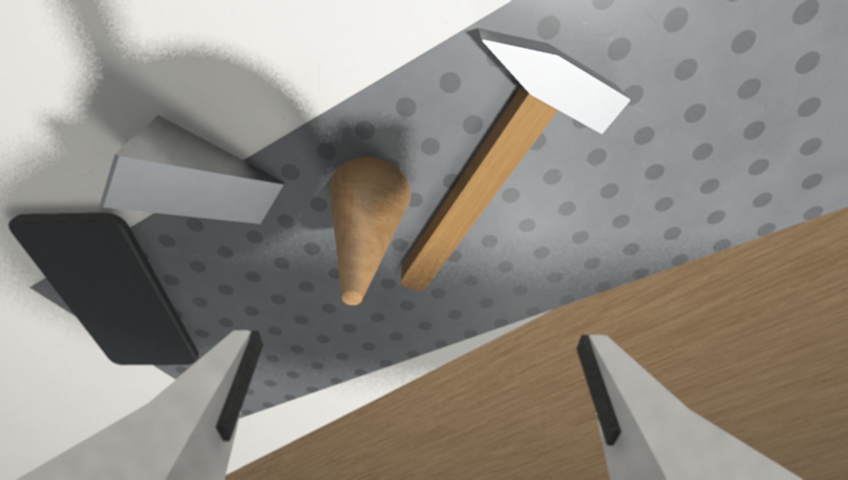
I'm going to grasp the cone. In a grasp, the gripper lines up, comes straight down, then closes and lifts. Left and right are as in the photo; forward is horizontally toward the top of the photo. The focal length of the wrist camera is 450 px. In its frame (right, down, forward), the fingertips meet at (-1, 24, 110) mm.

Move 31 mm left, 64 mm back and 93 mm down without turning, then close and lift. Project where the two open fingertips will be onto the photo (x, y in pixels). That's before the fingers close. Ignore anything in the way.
(281, 269) and (437, 271)

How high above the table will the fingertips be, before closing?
73 mm

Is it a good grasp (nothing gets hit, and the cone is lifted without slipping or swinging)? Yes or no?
Yes

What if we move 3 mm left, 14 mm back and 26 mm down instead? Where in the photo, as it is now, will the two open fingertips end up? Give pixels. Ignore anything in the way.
(287, 297) and (537, 300)

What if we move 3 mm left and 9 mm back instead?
(257, 359) and (558, 362)
